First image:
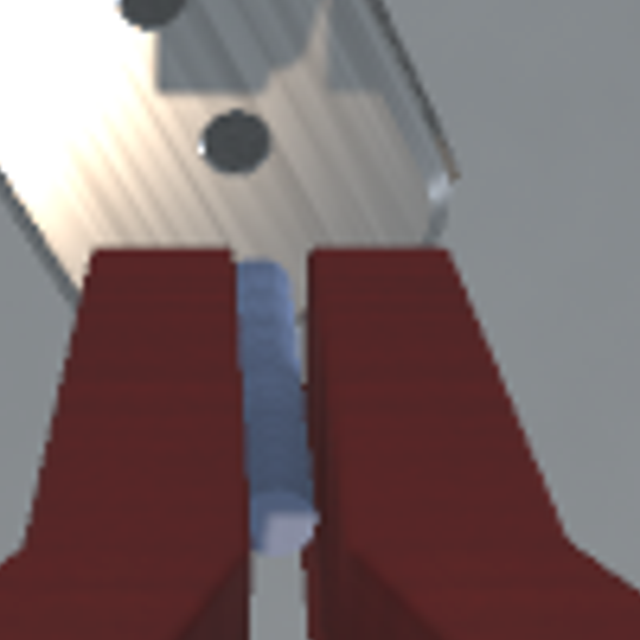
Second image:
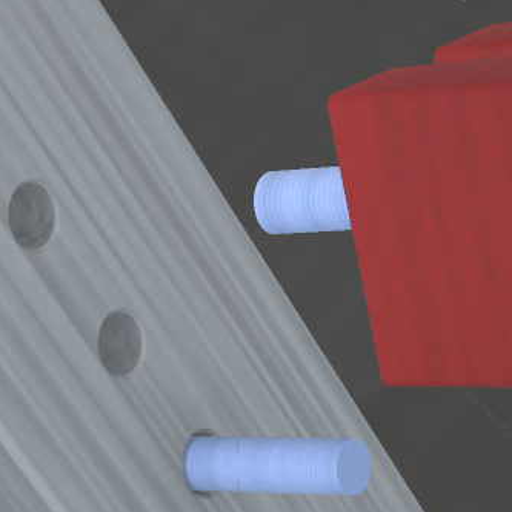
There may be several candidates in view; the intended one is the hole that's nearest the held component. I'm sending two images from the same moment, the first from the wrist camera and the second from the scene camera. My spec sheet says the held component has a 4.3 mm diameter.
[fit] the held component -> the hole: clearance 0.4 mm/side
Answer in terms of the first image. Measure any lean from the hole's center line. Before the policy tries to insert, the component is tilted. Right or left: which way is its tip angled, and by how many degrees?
Right, 2 degrees
